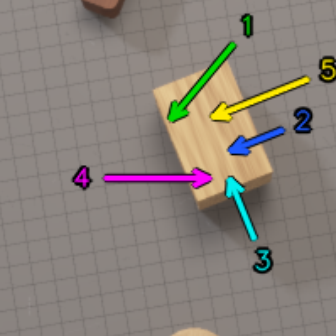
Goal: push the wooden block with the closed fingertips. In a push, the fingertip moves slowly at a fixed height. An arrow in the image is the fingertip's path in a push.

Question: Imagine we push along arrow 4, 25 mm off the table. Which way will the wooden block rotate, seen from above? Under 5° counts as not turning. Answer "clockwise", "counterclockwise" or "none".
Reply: counterclockwise

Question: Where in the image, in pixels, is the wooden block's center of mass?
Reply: (213, 137)

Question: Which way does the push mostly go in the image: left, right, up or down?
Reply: right
